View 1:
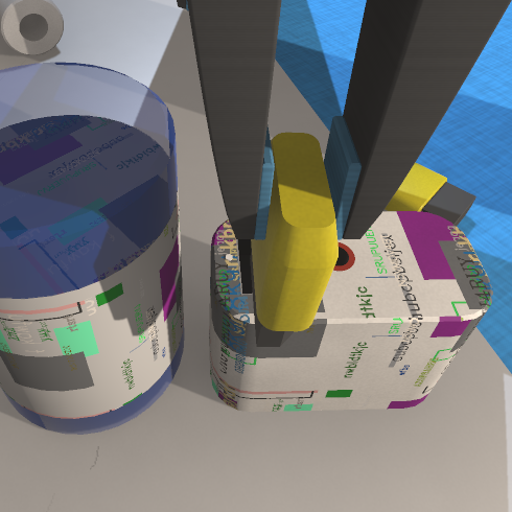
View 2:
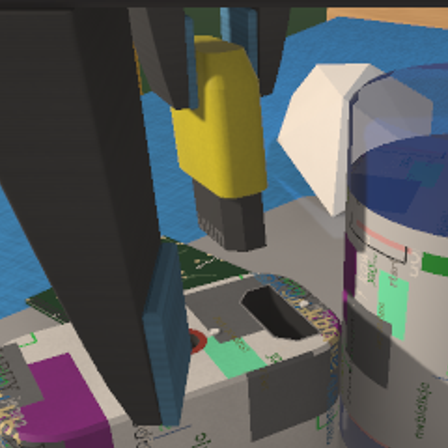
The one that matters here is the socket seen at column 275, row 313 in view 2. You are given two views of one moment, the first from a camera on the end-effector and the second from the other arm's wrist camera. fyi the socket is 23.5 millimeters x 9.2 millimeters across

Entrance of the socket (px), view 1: (255, 257)
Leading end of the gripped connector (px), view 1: (271, 300)
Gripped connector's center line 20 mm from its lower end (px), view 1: (283, 250)
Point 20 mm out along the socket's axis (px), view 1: (261, 207)
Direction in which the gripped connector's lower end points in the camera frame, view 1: [-0.02, 0.67, 0.74]
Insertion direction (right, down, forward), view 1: [0.00, 0.72, 0.70]
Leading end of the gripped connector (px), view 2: (228, 234)
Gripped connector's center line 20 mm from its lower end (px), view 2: (218, 150)
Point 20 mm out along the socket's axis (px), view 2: (272, 231)
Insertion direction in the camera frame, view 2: [0.00, 0.82, 0.57]
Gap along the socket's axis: 0.011 m
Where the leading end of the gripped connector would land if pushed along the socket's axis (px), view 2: (231, 274)
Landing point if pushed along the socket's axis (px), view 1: (267, 324)

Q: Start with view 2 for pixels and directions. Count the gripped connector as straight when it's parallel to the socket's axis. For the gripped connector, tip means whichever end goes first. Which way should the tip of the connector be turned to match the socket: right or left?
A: Left

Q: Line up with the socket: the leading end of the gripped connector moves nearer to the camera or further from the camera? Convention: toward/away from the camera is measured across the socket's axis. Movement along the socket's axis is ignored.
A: Nearer

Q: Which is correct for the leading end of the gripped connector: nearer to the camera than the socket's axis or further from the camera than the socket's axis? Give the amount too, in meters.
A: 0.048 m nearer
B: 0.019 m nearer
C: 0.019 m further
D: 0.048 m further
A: C

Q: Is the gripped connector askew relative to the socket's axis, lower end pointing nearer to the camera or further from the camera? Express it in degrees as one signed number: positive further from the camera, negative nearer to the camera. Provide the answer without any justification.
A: -3

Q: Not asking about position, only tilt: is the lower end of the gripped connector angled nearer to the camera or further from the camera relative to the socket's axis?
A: Nearer
